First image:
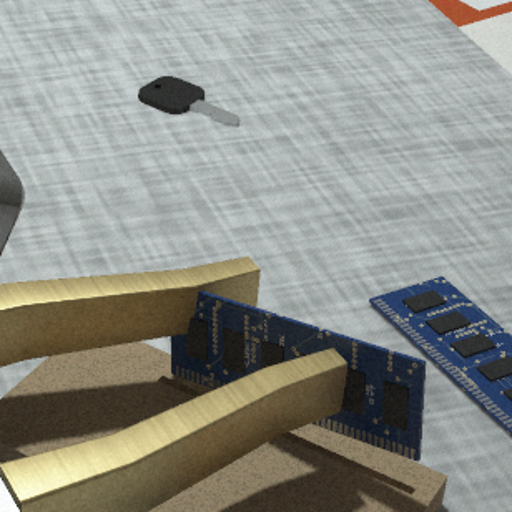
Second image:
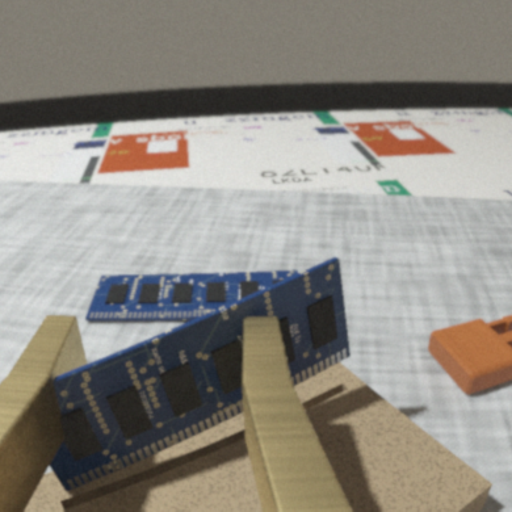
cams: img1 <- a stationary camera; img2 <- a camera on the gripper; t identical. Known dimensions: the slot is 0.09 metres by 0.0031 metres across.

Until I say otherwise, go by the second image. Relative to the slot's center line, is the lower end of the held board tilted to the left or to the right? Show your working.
Lower end at [215, 424]
30 mm back along its center line: [187, 338]
If it were straight, that would be at [206, 337]
The difference has a component of 19.3 px to the left
At about 4.19 px/mm, that's 19.3 / 4.19 = 4.6 mm
Its top leans asin(4.6 / 30) = 9° that way, so its lower end points to the right
So: right
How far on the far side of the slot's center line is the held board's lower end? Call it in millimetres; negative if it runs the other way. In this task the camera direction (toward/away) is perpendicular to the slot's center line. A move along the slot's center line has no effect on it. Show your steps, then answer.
The second image: lower end at [215, 424], slot at [216, 446]
The first image: lower end at [289, 414], slot at [281, 432]
Let g be the gap along the axis, d the offset away from the second image's camera, and s the offset to the right in the second image
s ≈ 0.4 mm
In the second image it looks 6.0 mm out along the axis: 0.66 g + 0.75 d = 6.0
In the first image it looks 1.9 mm across the axis (right is positive): 0.73 d + 0.68 s = 1.9
Solving: g = 6.6 mm, d = 2.2 mm
So: 2.2
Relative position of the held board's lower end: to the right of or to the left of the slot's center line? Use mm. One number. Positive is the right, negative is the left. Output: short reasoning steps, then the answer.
Lower end at [215, 424], slot at [216, 446]
Gap along the axis ≈ 6.5 mm
Pushed straight in, it lands at [217, 440]
Its miss has a component of 1.4 px to the right
Scale that way ≈ 3.64 px/mm
Offset = 1.4 / 3.64 = 0.4 mm
So: 0.4
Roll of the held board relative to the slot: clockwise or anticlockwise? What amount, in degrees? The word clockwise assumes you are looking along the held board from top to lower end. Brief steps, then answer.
Across its lower end, its midline runs from [73, 487] to [343, 358]
Matched to the slot, that would run from [75, 493] to [338, 355]
So it's rolled about 3° clockwise
So: clockwise, 3°
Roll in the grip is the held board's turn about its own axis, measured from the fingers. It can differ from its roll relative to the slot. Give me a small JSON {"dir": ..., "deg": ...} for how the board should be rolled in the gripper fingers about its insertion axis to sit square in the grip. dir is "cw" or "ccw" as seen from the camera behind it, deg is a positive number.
{"dir": "cw", "deg": 28}
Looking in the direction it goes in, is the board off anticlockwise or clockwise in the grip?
anticlockwise
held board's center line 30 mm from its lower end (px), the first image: [291, 331]
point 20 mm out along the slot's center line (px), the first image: [287, 383]
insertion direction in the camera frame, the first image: [-0.04, 0.87, 0.50]
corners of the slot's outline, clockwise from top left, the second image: [62, 500], [340, 384], [346, 389], [66, 508]
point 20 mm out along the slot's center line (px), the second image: [210, 394]
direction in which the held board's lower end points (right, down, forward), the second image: [0.15, 0.91, 0.39]
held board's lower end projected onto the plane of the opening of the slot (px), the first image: [287, 430]
